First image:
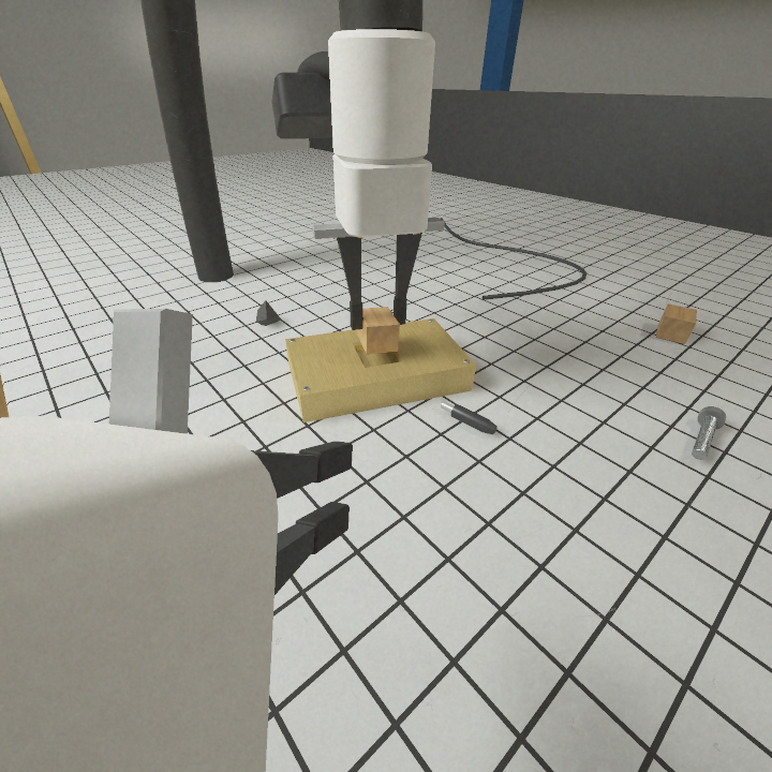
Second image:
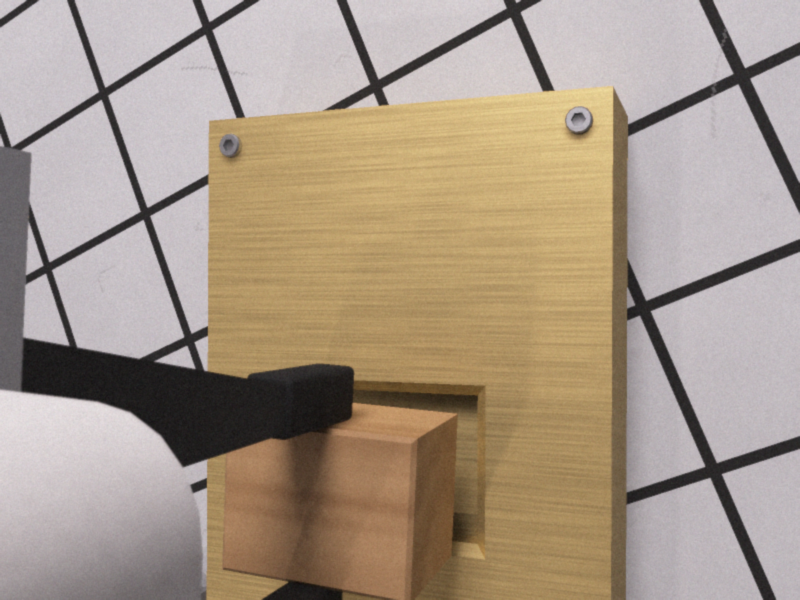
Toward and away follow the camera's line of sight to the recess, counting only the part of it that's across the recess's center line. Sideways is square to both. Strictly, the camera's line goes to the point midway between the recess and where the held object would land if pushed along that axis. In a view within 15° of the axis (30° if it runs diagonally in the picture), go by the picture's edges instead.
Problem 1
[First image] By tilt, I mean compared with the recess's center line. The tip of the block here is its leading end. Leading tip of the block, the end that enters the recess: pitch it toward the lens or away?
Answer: Away
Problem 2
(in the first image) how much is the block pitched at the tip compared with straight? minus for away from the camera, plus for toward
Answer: +2°
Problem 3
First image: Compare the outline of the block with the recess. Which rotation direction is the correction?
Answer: Counterclockwise
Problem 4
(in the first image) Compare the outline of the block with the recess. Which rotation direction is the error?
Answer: Clockwise
